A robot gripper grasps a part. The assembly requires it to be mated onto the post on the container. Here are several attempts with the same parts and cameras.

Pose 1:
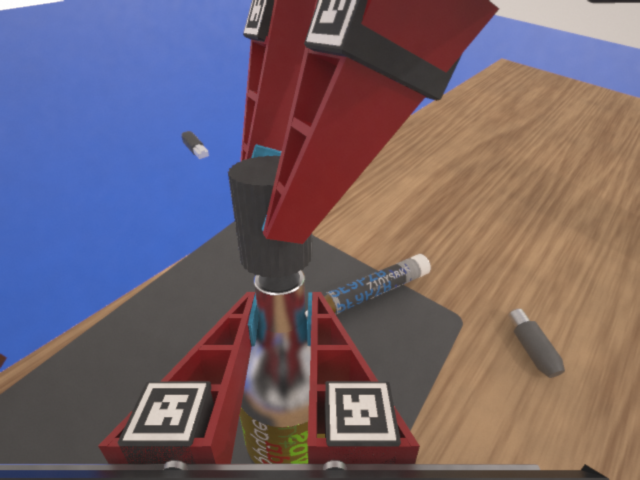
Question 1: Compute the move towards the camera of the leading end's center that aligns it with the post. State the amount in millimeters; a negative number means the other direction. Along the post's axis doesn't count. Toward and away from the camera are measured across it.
0.2
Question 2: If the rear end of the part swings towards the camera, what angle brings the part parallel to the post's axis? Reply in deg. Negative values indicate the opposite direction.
0
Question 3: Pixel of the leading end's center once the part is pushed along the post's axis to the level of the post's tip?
(278, 277)
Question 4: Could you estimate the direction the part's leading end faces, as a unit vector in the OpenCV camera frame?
[0.00, 0.85, 0.53]

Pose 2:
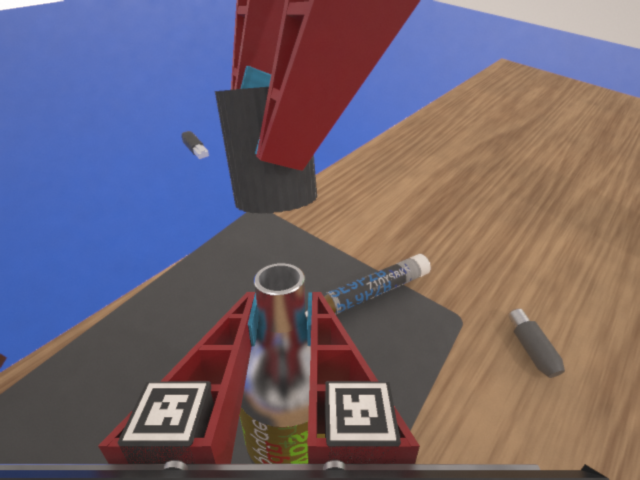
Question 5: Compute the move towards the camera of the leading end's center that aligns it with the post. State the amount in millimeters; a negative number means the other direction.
-3.6
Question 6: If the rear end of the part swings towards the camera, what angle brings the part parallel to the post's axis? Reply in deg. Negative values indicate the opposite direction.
9
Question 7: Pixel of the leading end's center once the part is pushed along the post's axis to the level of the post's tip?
(282, 284)
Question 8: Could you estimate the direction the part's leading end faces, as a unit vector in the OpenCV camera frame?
[0.08, 0.91, 0.40]

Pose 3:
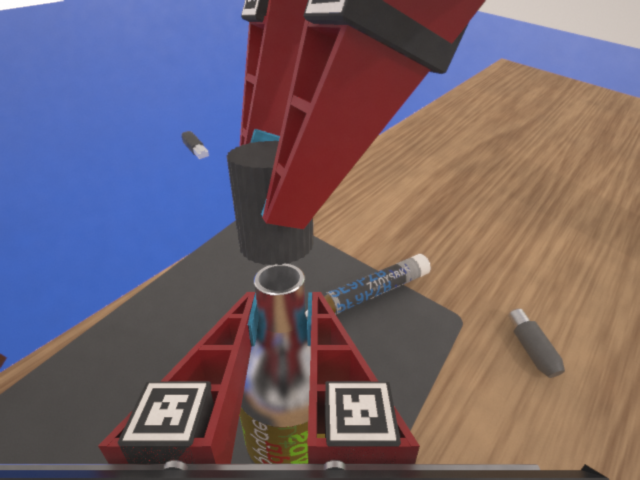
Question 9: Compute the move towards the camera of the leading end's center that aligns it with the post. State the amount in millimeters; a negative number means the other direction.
0.0
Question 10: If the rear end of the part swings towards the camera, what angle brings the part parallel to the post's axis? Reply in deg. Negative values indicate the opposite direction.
0
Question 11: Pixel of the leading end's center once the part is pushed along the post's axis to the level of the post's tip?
(279, 277)
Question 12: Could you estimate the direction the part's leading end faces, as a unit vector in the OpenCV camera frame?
[0.00, 0.85, 0.53]

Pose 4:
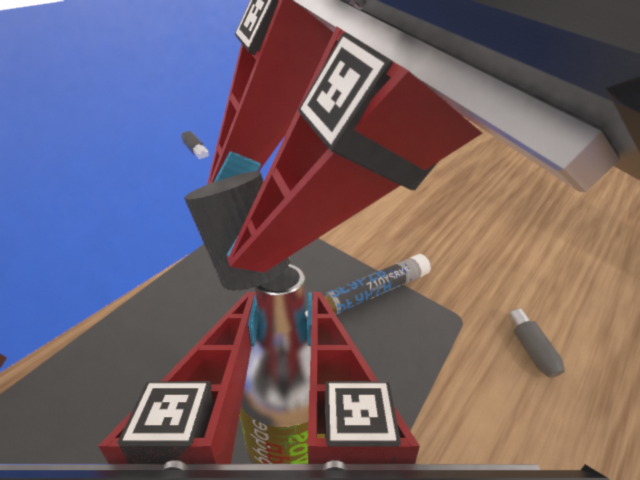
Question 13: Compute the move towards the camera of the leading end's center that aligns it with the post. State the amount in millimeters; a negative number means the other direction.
-1.1
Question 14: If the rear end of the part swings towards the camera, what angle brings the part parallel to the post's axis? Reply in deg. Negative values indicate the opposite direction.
12
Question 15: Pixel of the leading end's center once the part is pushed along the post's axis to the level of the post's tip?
(257, 281)
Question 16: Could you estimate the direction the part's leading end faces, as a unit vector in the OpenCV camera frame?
[0.27, 0.89, 0.37]

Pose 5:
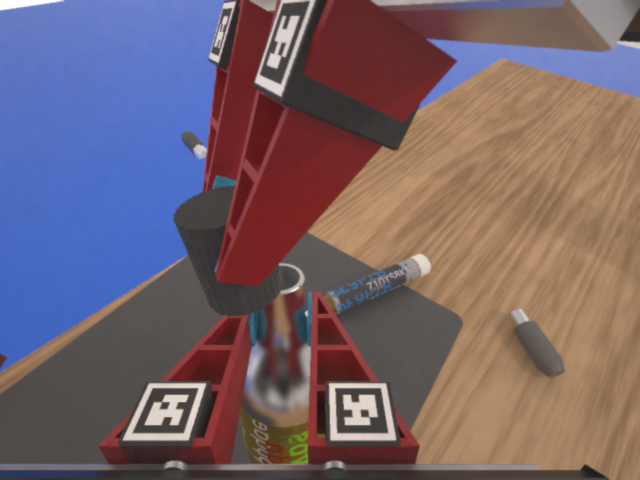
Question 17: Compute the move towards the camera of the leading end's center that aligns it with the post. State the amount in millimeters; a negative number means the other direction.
-7.8
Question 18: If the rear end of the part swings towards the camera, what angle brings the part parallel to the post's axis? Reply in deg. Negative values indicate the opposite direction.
-1
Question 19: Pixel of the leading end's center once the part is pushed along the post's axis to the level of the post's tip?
(246, 296)
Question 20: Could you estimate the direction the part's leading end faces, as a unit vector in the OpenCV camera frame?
[0.12, 0.82, 0.56]

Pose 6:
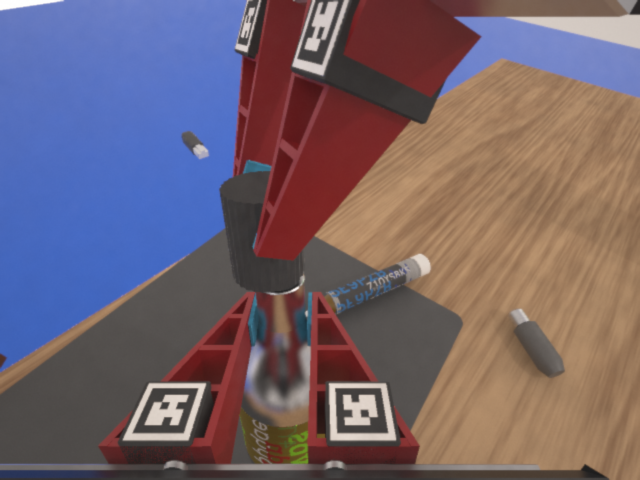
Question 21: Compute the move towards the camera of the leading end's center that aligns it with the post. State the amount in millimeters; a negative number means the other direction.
-1.1
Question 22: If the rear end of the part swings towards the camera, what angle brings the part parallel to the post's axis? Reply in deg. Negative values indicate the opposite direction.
0
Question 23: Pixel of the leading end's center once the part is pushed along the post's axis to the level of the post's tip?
(269, 280)
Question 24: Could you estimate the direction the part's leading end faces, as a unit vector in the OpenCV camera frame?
[0.00, 0.85, 0.53]

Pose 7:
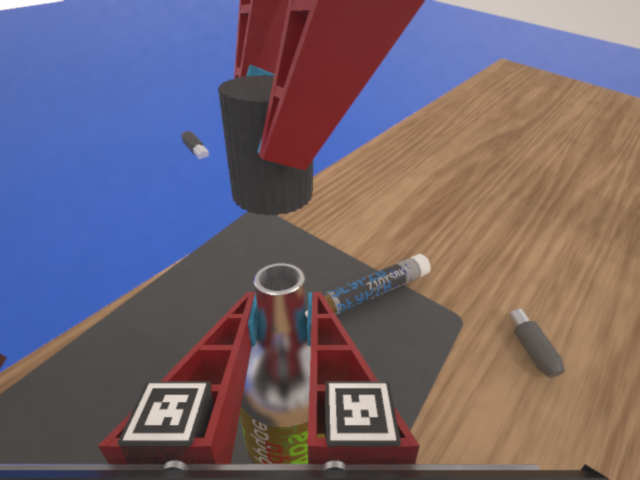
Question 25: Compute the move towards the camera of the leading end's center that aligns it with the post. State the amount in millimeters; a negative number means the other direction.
0.2
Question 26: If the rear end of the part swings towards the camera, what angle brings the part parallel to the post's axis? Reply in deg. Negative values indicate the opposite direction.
-6
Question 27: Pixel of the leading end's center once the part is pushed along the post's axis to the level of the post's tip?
(279, 277)
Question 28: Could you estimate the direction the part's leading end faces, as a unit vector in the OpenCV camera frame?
[-0.04, 0.79, 0.61]

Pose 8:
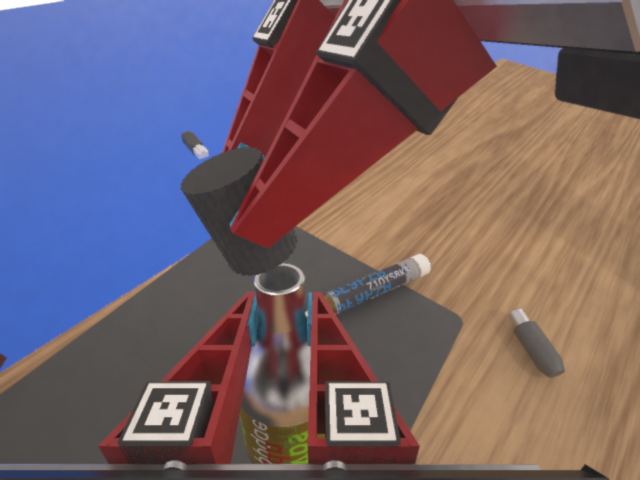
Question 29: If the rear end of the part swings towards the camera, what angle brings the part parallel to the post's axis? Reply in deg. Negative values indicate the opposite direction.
-4
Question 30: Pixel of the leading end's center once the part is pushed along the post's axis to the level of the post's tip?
(266, 278)
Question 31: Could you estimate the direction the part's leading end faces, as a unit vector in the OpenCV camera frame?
[0.29, 0.75, 0.60]
